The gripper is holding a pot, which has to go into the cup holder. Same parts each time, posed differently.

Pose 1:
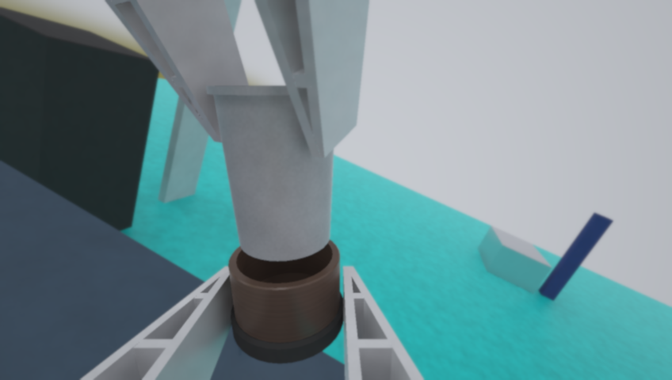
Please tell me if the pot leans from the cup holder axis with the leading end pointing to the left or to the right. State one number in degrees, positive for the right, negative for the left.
0.0
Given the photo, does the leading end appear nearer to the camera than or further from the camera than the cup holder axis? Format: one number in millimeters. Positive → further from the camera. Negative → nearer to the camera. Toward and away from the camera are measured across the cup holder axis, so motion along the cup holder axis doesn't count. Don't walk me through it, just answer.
-2.4
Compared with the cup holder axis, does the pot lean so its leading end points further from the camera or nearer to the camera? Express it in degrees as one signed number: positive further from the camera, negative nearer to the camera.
0.0

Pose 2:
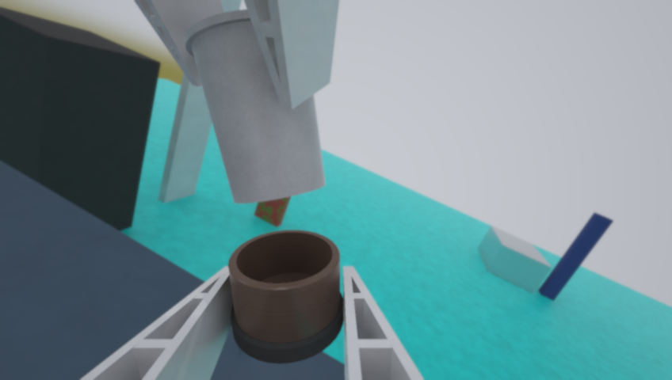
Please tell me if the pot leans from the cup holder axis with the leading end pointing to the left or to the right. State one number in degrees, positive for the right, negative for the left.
+7.4
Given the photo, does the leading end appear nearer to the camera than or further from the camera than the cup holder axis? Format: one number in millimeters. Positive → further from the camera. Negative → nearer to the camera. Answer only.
-0.1
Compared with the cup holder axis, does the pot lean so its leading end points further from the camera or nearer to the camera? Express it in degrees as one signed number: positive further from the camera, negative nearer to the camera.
-12.8

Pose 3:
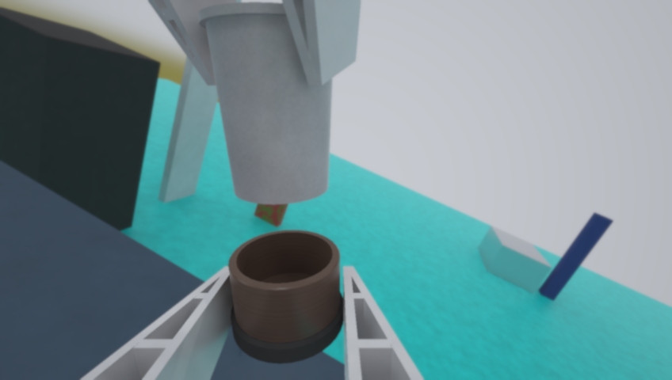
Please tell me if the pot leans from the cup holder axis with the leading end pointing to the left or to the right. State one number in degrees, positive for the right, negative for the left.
0.0
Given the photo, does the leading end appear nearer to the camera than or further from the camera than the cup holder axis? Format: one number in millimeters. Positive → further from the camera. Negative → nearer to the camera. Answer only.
-0.5
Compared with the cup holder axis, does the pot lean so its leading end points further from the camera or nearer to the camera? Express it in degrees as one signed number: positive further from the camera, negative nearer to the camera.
0.0

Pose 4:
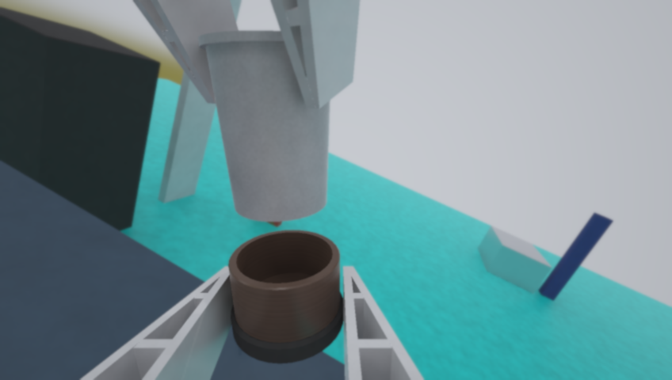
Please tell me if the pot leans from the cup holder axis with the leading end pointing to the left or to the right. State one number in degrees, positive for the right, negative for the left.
+0.3
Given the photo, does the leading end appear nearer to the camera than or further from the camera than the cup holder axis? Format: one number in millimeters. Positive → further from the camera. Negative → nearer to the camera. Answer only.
-0.1
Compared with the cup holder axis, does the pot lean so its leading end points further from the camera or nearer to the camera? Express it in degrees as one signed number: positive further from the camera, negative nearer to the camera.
+0.3

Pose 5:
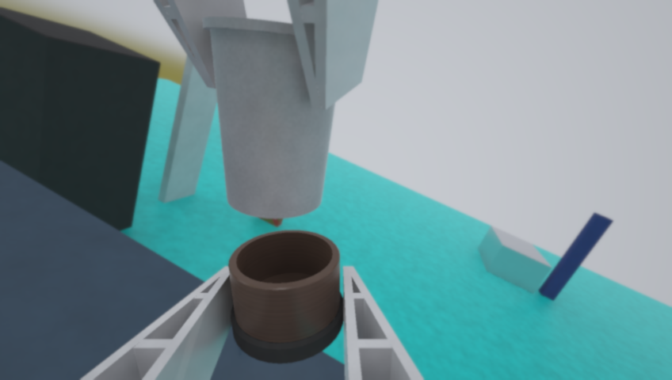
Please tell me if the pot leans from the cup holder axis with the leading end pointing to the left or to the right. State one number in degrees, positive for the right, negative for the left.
-4.8
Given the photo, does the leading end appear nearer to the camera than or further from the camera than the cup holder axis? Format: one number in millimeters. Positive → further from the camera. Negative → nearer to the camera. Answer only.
-1.4
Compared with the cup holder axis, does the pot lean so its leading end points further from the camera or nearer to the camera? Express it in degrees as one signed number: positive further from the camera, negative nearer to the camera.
+4.4

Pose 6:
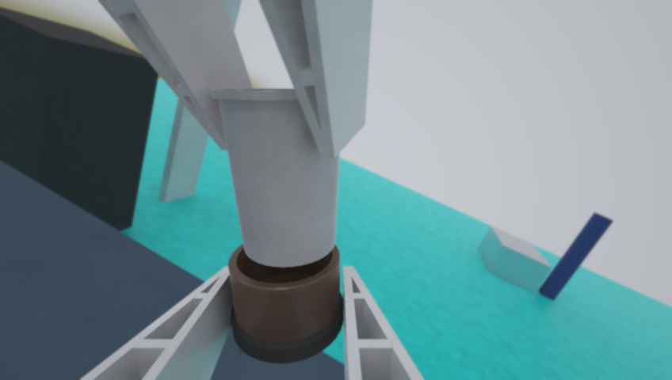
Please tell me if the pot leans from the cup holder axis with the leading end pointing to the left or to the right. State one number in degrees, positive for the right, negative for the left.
0.0
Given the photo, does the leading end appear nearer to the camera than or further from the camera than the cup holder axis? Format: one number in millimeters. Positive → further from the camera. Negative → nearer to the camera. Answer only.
-4.3
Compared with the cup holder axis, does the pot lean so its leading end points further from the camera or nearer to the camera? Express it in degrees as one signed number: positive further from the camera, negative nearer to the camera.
0.0

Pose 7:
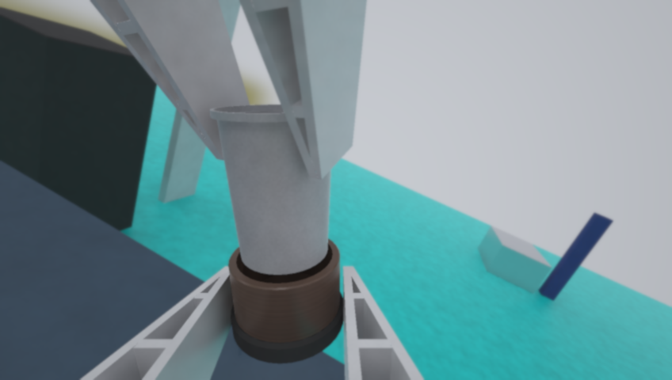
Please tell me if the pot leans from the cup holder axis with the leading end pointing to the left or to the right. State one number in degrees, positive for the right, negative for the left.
0.0
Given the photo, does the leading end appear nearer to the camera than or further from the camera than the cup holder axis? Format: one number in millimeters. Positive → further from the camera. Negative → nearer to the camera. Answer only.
0.0
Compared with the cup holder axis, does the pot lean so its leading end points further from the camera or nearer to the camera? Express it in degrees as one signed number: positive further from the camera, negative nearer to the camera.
0.0

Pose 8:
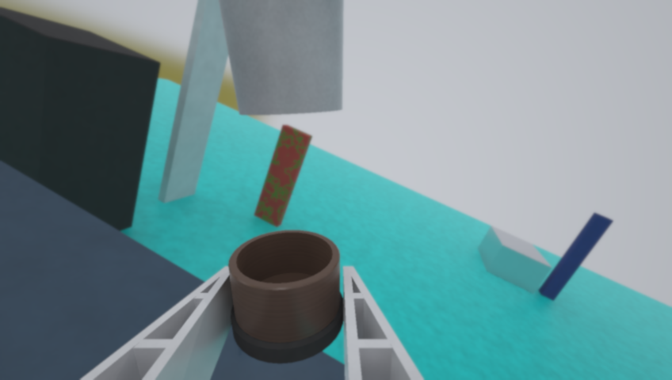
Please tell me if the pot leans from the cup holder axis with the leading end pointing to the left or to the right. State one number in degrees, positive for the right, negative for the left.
+2.0
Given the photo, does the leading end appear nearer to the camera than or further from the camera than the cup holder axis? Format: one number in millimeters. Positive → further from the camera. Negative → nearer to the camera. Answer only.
-2.6
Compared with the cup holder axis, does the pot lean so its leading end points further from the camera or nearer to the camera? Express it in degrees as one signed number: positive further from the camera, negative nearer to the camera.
-2.3
